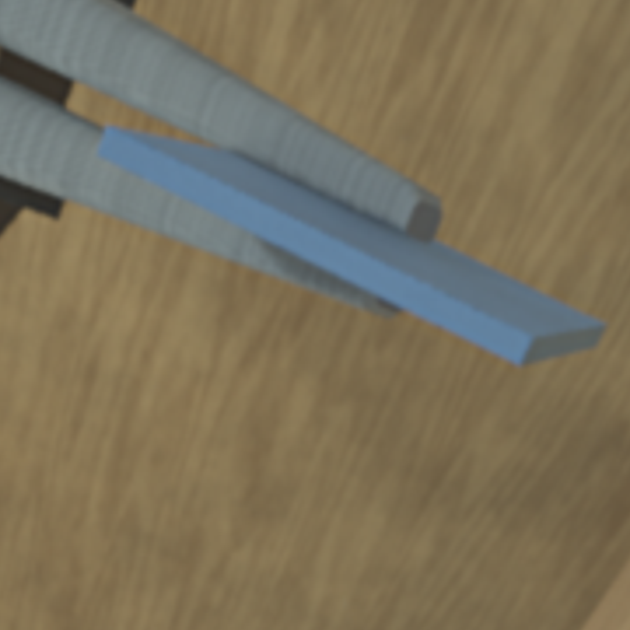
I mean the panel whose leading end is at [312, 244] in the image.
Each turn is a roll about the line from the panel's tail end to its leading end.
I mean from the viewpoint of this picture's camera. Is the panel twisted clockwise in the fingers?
yes
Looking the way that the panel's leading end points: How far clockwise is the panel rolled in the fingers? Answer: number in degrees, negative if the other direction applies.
-2
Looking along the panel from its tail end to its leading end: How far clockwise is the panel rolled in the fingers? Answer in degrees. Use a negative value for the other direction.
-2
